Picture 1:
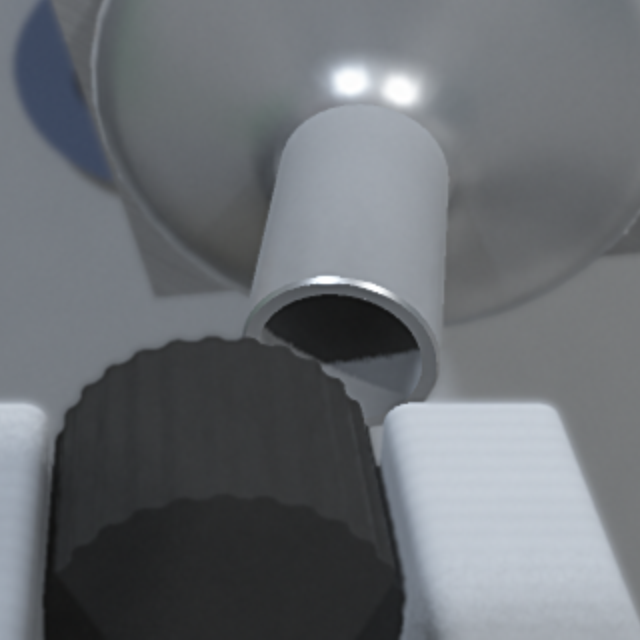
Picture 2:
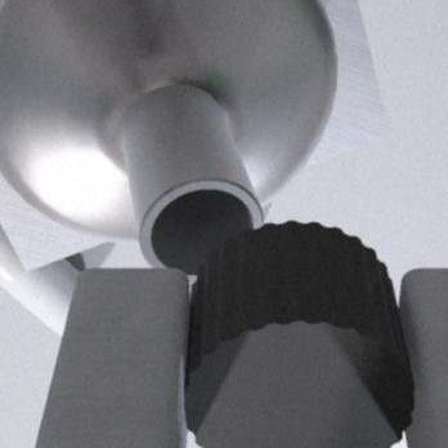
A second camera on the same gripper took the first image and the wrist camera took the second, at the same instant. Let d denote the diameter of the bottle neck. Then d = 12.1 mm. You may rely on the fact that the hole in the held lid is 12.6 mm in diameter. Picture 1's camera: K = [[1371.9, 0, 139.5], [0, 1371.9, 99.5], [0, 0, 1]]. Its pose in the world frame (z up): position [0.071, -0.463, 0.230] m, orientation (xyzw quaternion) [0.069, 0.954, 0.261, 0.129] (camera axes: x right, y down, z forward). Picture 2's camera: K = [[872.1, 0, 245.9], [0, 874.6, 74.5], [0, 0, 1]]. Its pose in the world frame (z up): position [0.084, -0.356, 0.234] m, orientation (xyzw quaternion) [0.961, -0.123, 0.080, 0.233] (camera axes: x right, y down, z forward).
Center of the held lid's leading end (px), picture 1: (212, 461)
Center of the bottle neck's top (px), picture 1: (338, 358)
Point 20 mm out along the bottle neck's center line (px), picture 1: (301, 635)
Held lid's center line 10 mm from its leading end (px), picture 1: (221, 607)
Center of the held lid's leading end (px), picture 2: (292, 301)
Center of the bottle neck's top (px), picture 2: (202, 233)
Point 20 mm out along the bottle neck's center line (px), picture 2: (247, 390)
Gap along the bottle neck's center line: 10.4 mm
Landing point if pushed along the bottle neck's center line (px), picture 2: (264, 230)
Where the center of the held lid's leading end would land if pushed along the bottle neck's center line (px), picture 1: (240, 336)

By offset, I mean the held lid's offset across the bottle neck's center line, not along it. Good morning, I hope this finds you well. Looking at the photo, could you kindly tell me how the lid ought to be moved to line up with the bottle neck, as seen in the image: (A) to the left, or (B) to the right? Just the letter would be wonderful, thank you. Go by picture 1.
B

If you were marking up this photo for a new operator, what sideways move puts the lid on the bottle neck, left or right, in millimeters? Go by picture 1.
Right, 6.1 mm

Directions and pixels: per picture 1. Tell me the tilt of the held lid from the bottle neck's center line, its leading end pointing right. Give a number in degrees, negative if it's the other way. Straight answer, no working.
-12

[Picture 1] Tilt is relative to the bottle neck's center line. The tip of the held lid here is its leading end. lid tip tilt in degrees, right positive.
-12

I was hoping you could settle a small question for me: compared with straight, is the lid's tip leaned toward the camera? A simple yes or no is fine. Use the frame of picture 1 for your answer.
No

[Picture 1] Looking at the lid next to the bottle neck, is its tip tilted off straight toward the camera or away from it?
Its tip is tilted off away from the camera.
